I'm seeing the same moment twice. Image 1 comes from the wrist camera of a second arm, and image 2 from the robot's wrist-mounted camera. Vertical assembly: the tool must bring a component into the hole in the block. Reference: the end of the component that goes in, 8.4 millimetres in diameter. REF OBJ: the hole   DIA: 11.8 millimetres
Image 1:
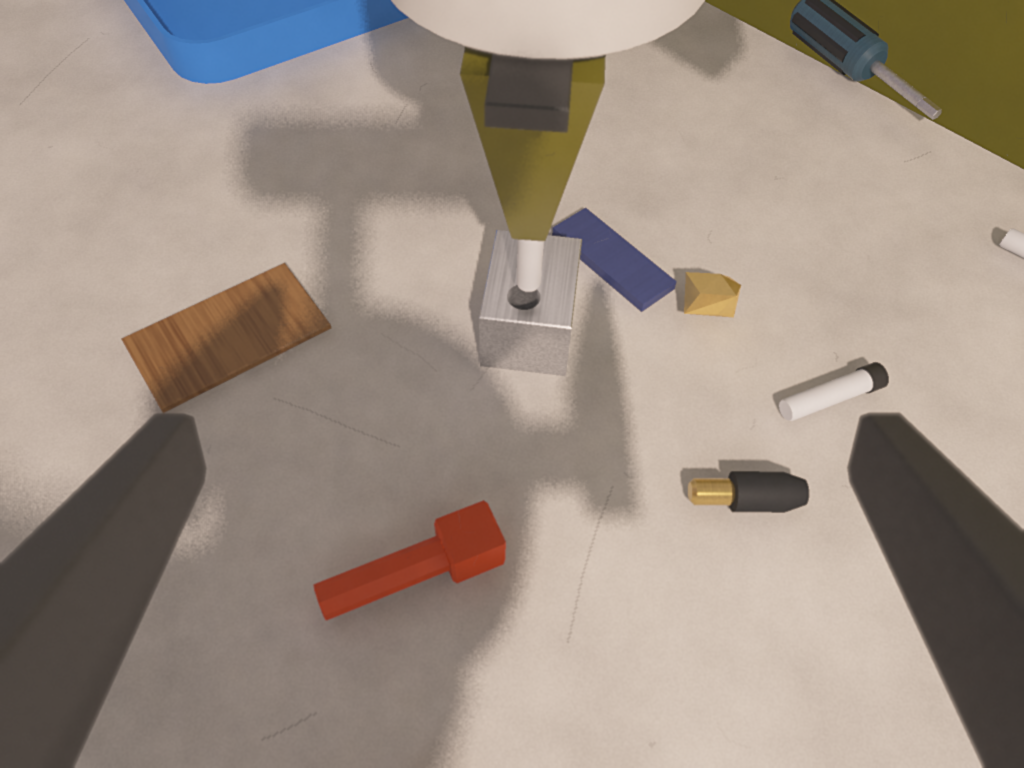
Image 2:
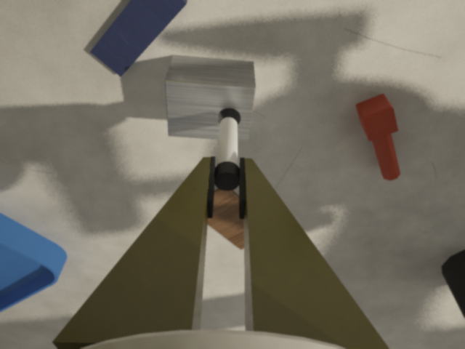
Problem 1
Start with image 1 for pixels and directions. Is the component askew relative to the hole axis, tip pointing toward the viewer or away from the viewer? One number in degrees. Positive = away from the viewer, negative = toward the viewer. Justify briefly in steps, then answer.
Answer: If it were straight, the component would be seen about 41° from end-on
It's seen about 41° from end-on
Its back end leans 41 - 41 = 0°
So: 0
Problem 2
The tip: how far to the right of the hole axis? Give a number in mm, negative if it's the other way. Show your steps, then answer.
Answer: Tip at (528, 283), hole at (523, 296)
Gap along the axis ≈ 7.2 mm
Pushed straight in, it lands at (527, 296)
Its miss has a component of 3.9 px to the right
Scale that way ≈ 2.87 px/mm
Offset = 3.9 / 2.87 = 1.4 mm
So: 1.4
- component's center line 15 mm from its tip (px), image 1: (530, 252)
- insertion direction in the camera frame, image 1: [-0.02, 0.56, 0.83]
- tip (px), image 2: (228, 124)
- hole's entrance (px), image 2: (229, 118)
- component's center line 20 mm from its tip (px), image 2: (227, 149)
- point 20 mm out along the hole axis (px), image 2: (228, 142)
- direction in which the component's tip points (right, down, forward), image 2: [0.01, -0.67, 0.74]
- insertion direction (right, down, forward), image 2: [0.01, -0.67, 0.74]
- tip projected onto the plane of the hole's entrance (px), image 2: (228, 115)
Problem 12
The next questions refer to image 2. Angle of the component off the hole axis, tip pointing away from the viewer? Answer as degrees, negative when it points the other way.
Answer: 0
